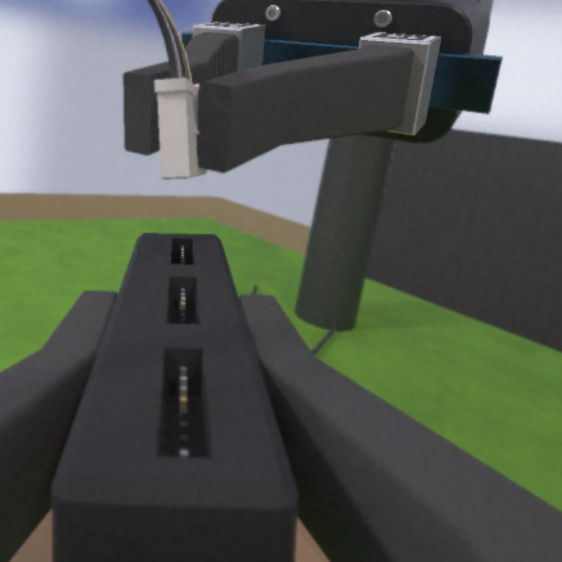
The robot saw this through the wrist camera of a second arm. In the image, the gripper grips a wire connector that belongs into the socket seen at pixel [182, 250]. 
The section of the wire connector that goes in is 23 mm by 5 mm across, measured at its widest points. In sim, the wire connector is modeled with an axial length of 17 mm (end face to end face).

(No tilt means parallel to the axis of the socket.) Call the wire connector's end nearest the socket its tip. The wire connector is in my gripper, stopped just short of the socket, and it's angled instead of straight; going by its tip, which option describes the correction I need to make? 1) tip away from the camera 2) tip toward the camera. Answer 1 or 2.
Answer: 1
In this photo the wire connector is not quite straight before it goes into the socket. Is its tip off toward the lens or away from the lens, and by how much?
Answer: Toward the lens, 5°
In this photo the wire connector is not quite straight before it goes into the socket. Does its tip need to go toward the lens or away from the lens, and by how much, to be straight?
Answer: Away from the lens, 5°
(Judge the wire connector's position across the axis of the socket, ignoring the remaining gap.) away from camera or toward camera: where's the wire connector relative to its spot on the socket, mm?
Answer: toward camera, 18.2 mm
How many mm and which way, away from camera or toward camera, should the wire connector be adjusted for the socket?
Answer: 18.2 mm away from the camera.
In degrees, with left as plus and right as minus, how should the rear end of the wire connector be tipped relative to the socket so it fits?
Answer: -4°
